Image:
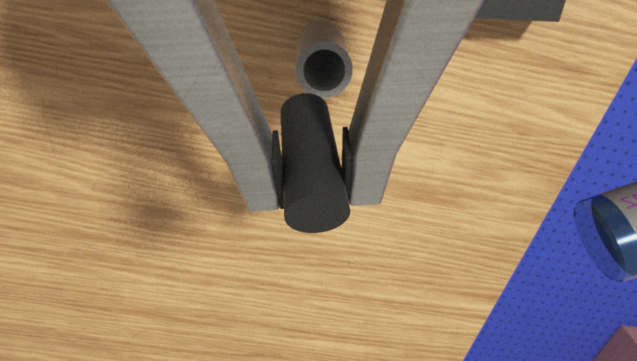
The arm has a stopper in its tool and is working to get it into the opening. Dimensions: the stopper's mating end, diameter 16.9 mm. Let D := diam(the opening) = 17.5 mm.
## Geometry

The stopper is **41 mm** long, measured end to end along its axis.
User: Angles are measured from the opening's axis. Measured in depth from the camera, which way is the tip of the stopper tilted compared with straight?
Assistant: Toward the camera
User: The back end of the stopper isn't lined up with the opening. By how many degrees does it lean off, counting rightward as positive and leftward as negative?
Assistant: +3°
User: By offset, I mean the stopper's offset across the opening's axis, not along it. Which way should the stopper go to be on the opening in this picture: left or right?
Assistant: right
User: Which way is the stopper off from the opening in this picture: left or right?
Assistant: left
